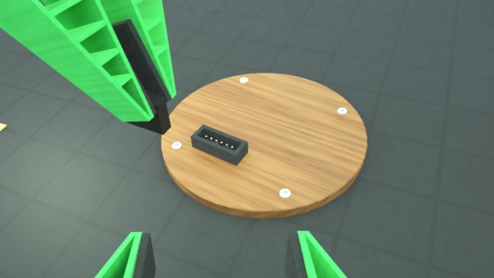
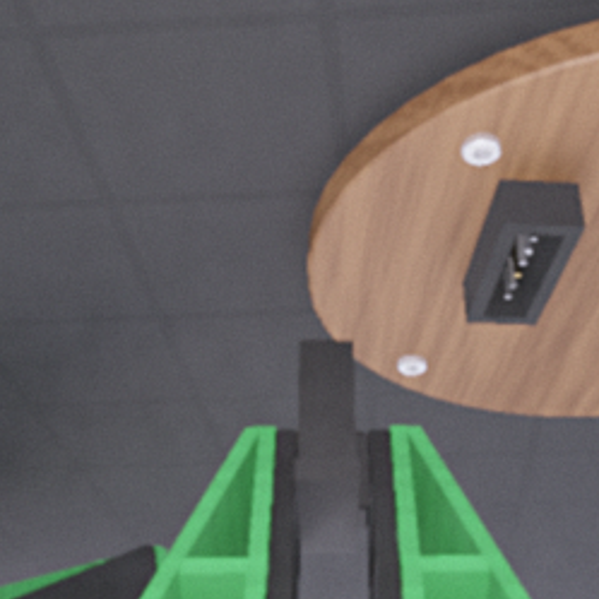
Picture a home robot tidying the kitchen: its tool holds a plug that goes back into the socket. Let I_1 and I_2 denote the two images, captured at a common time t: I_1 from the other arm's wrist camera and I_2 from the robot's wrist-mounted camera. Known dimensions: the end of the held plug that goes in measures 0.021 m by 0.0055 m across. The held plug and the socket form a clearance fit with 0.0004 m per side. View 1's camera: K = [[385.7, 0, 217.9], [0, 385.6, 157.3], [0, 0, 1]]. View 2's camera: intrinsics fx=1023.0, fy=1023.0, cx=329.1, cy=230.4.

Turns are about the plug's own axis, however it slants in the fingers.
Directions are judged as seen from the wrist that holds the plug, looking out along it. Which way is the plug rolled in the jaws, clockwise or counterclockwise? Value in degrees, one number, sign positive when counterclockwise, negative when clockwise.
0
